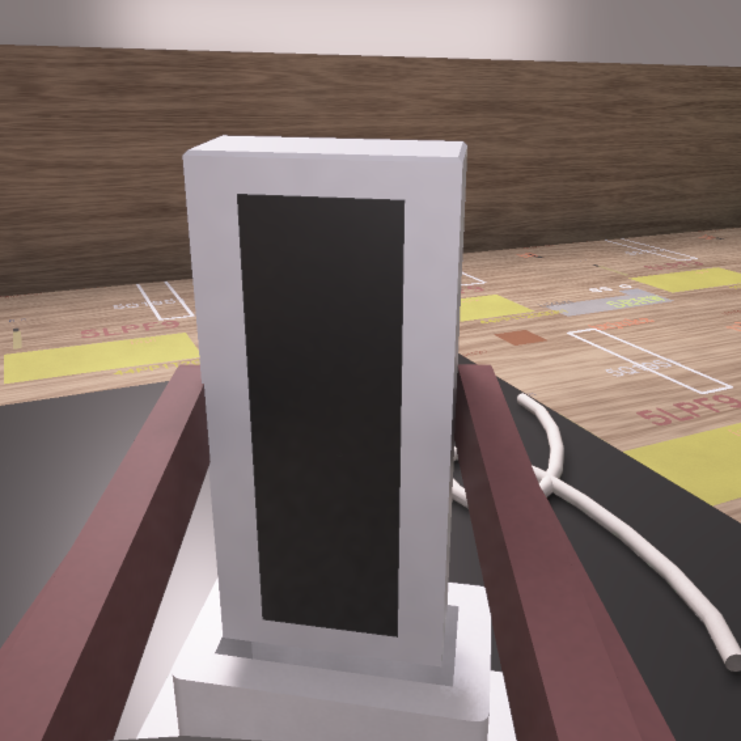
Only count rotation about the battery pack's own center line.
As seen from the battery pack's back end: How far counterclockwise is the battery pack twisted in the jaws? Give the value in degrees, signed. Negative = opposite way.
-10
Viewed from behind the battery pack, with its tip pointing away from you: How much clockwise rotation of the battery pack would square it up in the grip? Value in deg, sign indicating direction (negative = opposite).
-10
